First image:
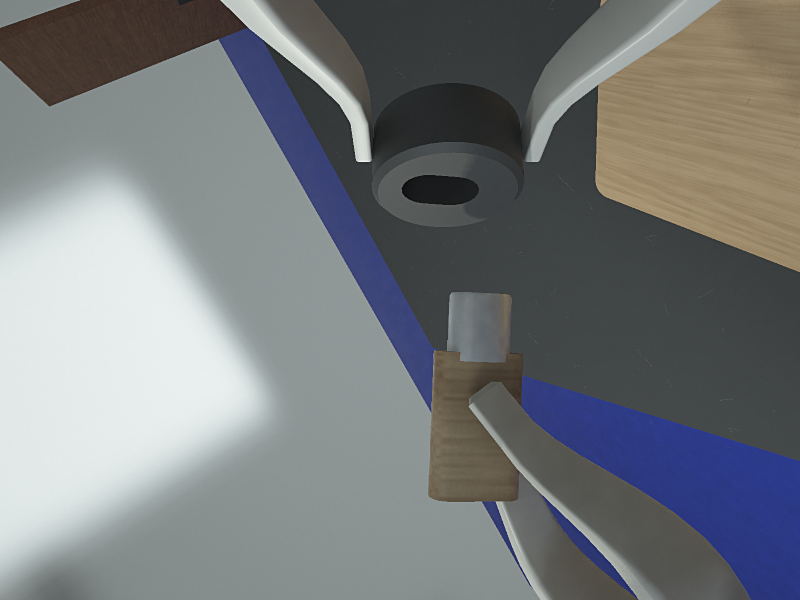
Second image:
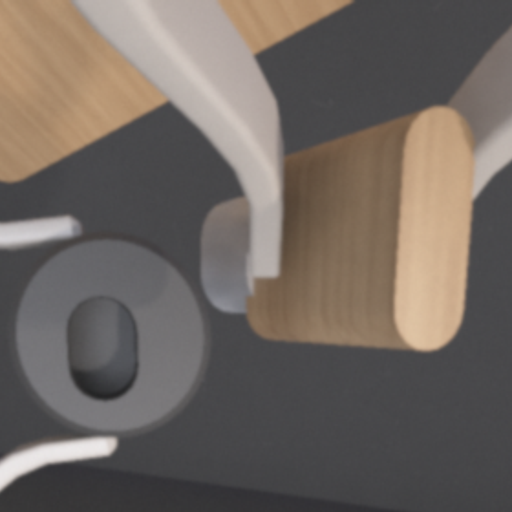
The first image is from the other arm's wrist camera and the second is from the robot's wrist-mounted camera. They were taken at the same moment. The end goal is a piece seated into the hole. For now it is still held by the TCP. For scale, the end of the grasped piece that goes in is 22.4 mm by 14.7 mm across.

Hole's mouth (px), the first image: (440, 190)
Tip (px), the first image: (480, 294)
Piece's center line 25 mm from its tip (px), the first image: (478, 364)
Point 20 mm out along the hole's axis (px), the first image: (441, 249)
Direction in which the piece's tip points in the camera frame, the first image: [0.04, -1.00, 0.05]
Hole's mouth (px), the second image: (103, 349)
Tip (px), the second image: (231, 258)
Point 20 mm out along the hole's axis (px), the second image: (103, 353)
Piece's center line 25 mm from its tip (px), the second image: (285, 251)
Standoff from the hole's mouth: 23.9 mm
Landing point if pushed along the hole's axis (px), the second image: (217, 264)
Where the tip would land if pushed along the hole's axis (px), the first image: (478, 233)
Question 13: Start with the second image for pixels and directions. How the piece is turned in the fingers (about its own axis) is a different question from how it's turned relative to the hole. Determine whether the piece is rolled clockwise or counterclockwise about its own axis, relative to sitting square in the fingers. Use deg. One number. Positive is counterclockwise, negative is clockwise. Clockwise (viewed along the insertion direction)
0
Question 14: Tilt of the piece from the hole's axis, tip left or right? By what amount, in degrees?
Left, 15°
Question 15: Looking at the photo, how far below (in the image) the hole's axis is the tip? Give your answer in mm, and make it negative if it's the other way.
-19.6
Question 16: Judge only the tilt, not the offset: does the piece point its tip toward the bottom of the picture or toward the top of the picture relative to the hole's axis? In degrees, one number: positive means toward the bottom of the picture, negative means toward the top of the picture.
0
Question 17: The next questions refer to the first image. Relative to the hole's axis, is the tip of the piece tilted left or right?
Right
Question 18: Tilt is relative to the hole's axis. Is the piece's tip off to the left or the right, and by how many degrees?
The right, 4°
